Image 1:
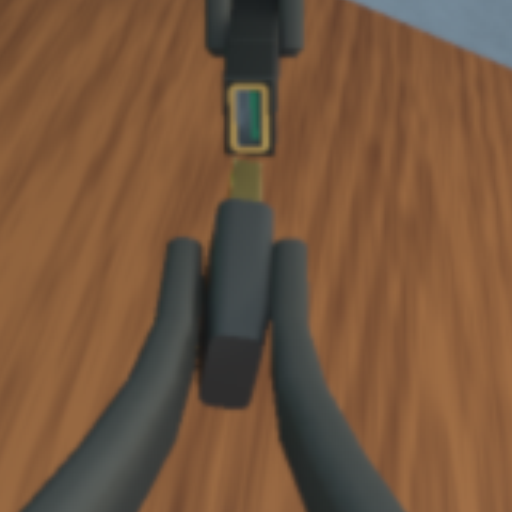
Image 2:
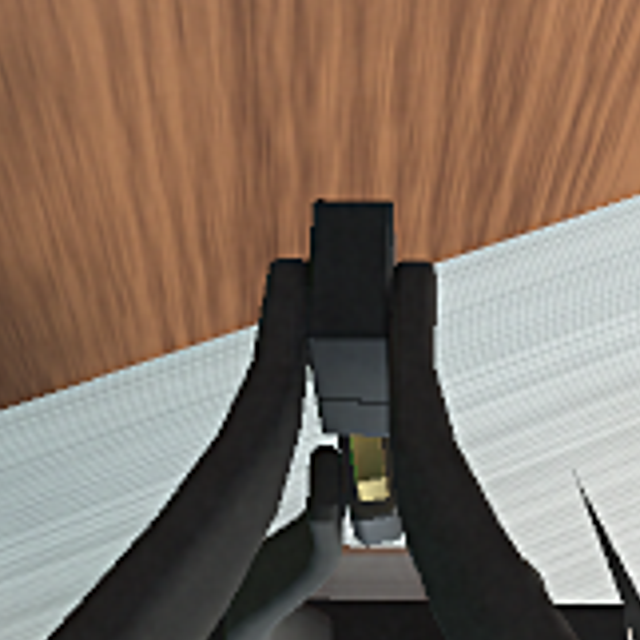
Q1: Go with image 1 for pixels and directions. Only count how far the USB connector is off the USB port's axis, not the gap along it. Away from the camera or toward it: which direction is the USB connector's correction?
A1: Away from the camera.

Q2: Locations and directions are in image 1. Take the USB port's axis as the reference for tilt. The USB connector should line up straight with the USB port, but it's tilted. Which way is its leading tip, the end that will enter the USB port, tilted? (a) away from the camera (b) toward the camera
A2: b

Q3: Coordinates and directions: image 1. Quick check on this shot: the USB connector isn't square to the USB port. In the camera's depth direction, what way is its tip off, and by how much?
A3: Toward the camera, 3°

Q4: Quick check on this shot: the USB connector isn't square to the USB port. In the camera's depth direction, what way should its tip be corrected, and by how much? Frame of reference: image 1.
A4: Away from the camera, 3°

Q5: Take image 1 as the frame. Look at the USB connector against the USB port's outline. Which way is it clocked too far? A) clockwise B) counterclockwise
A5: A

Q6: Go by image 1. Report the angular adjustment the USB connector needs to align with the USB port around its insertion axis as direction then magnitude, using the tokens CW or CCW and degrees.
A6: CCW 10

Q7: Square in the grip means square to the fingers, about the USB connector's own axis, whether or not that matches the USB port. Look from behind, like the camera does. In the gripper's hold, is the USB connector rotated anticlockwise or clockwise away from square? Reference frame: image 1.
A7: It's rotated clockwise by 10 degrees.
